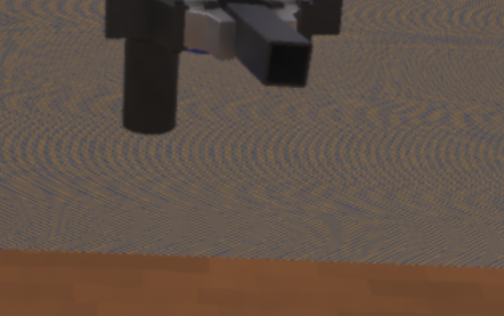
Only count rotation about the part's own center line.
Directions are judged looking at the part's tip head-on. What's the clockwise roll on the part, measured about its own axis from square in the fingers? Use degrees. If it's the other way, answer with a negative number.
5
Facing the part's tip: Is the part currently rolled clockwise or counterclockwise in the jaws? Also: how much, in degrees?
Clockwise, 5°
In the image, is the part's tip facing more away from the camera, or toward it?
Toward
